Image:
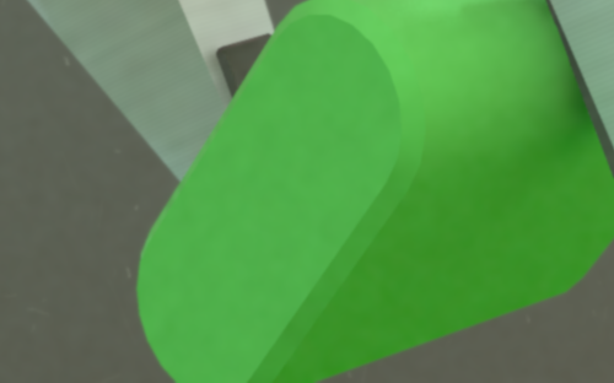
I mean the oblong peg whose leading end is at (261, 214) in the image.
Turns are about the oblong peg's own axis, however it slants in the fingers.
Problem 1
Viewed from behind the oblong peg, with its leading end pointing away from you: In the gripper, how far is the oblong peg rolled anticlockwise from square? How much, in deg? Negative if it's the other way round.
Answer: -26.4
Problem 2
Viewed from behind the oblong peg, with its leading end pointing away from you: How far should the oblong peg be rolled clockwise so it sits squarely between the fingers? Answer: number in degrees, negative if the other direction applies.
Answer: -26.4
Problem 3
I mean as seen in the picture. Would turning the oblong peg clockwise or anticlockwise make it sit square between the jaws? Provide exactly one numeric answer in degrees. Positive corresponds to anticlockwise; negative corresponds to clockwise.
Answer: -26.4
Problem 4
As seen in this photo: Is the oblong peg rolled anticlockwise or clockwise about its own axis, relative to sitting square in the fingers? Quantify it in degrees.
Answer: anticlockwise, 26.4°
